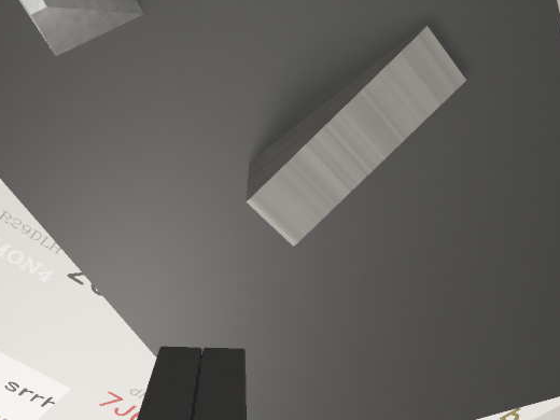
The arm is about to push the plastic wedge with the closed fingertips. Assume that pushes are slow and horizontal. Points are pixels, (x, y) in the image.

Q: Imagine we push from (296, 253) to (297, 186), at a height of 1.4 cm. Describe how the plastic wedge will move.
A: It slides, and turns clockwise by about 15° (seen from above).

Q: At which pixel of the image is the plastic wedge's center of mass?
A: (330, 151)

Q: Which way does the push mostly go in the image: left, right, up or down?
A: up
